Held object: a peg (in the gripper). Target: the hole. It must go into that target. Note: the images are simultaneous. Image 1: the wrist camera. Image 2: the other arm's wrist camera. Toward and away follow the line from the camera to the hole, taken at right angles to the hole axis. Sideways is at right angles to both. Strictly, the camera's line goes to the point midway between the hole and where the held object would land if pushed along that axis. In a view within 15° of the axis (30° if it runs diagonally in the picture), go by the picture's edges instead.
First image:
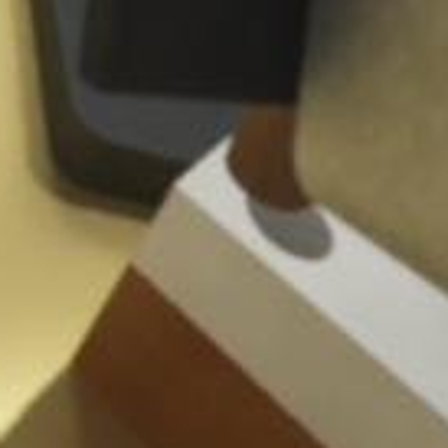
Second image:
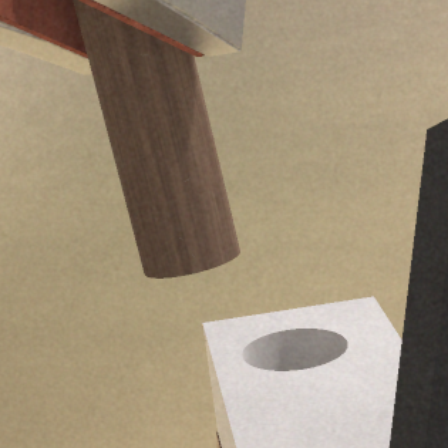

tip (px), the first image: (271, 172)
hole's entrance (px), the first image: (289, 219)
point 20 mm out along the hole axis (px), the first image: (338, 147)
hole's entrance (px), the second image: (295, 348)
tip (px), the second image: (192, 262)
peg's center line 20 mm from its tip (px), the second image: (164, 151)
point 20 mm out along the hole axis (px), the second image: (283, 242)
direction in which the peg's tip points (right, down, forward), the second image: [0.20, 0.93, 0.29]
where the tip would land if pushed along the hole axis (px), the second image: (204, 350)
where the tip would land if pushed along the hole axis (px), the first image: (230, 236)
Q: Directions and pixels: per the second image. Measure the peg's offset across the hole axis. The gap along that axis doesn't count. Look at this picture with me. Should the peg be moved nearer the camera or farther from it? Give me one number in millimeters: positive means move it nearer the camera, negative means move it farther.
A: +5 mm
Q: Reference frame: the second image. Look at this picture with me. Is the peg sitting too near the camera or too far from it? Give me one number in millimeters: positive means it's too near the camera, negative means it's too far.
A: -5 mm
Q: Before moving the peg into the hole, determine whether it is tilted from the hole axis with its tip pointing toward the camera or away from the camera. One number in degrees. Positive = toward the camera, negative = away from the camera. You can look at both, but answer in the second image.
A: 5
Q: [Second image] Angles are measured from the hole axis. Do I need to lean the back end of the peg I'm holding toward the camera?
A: Yes.
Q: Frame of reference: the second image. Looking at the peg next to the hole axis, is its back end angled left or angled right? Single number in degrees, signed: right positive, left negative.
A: -6
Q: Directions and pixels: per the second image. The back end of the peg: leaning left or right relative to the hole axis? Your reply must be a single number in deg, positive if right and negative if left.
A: -6
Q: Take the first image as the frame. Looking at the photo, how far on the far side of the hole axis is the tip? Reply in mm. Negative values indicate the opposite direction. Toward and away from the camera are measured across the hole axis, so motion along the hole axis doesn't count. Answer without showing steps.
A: -15
